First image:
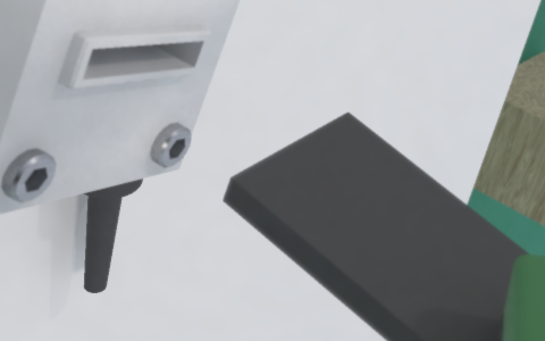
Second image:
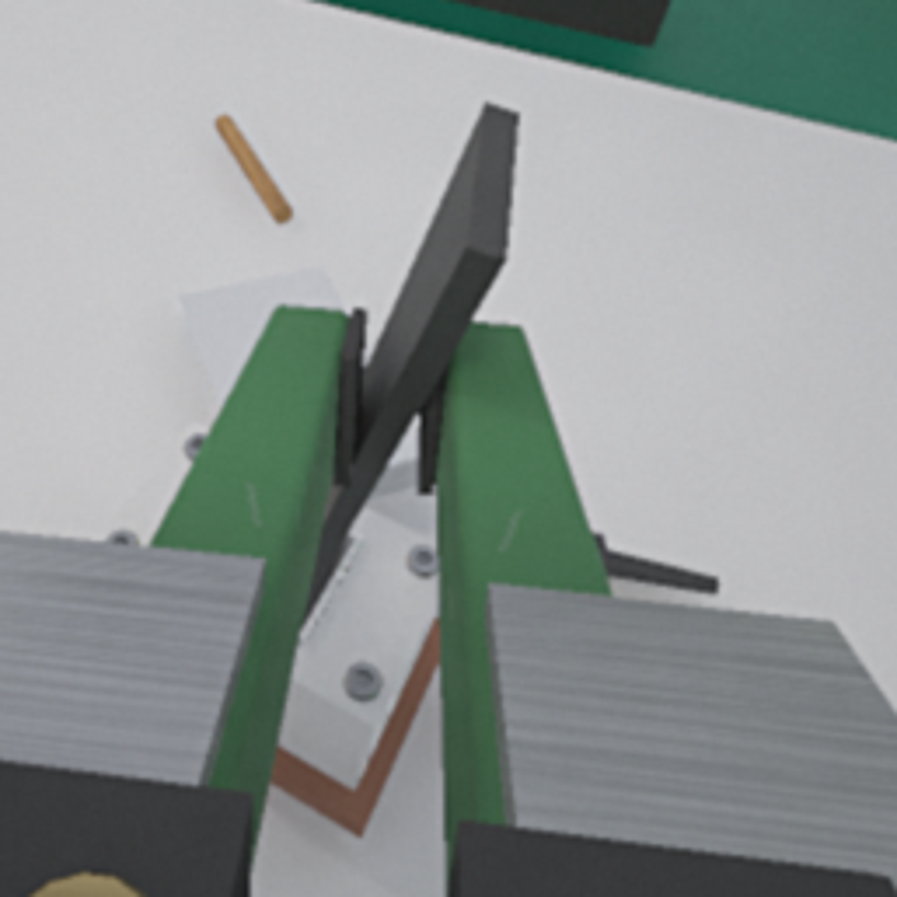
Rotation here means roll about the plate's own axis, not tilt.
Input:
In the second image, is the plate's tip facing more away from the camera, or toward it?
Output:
away
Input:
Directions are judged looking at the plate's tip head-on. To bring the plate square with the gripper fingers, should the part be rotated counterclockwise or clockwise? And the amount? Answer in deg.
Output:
4° clockwise
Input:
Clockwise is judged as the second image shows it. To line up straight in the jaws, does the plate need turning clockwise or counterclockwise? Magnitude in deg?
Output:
4° counterclockwise
